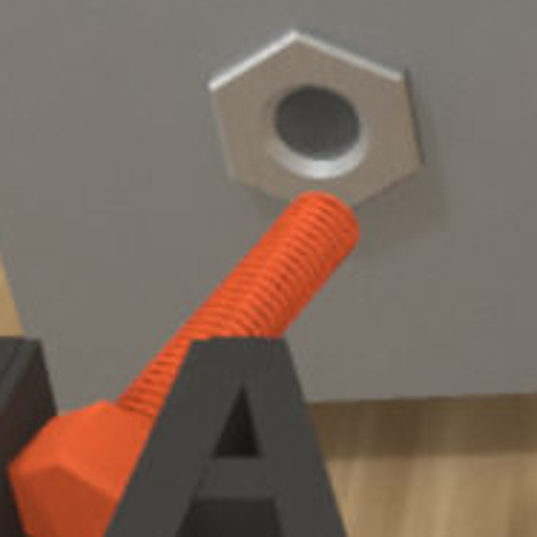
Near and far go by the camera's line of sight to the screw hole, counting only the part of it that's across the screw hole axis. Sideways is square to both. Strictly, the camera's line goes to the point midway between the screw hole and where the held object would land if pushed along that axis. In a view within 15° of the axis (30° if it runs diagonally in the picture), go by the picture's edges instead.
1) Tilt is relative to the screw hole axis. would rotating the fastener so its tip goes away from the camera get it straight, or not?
yes
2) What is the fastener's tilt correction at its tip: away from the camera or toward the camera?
The tip needs 8° away from the camera.
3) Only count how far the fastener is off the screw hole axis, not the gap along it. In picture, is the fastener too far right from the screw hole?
Yes
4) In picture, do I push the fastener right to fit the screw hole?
No
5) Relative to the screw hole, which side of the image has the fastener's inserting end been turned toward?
Right
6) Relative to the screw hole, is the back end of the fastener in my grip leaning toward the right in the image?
No
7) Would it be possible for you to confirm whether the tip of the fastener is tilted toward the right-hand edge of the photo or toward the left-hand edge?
It is tilted toward the right-hand edge.
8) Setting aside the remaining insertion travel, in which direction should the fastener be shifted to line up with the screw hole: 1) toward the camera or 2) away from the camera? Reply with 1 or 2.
2
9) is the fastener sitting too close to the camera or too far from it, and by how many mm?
too close to the camera, 2 mm
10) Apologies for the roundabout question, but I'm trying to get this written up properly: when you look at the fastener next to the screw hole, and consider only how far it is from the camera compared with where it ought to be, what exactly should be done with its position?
Move it farther from the camera
